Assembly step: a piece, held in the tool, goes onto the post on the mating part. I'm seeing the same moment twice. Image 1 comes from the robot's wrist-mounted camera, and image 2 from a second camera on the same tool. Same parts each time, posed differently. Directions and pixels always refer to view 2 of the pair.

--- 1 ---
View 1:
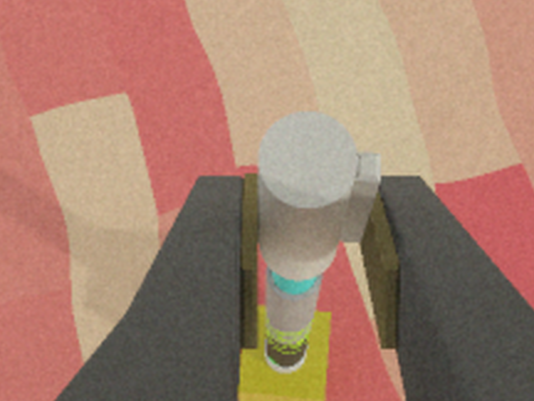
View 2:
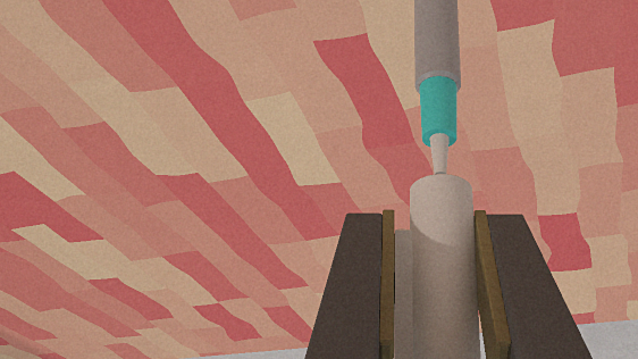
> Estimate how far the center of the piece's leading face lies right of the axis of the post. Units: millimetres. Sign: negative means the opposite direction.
0.0
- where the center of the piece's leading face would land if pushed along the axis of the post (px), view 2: [440, 174]
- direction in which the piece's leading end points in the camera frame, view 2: [0.01, -0.87, 0.49]

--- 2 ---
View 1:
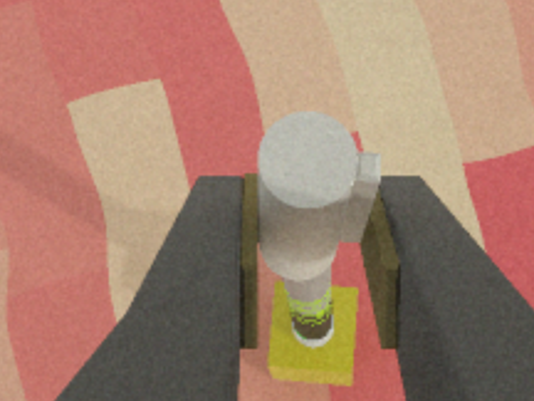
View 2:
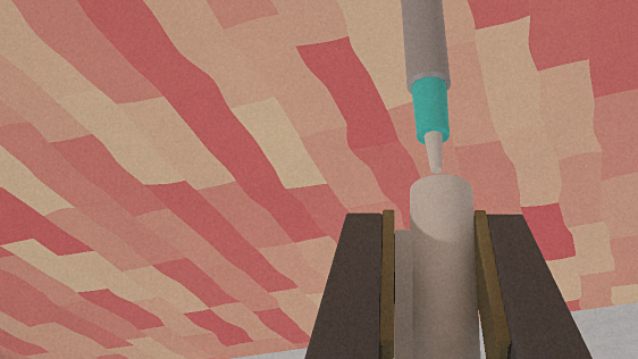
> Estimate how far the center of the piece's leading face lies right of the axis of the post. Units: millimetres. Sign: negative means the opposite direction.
0.4
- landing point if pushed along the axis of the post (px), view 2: [437, 151]
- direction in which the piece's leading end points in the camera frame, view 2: [0.01, -0.87, 0.49]

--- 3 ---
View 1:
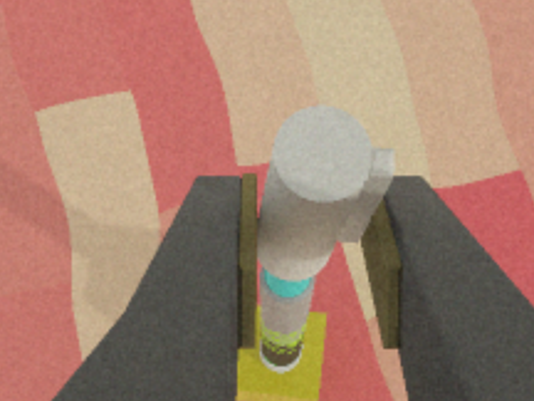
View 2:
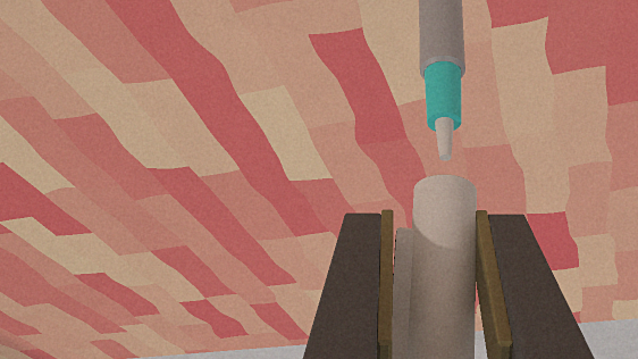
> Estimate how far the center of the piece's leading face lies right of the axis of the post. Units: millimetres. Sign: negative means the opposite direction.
-0.2
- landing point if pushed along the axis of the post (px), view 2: [444, 157]
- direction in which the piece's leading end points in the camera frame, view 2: [0.07, -0.88, 0.47]
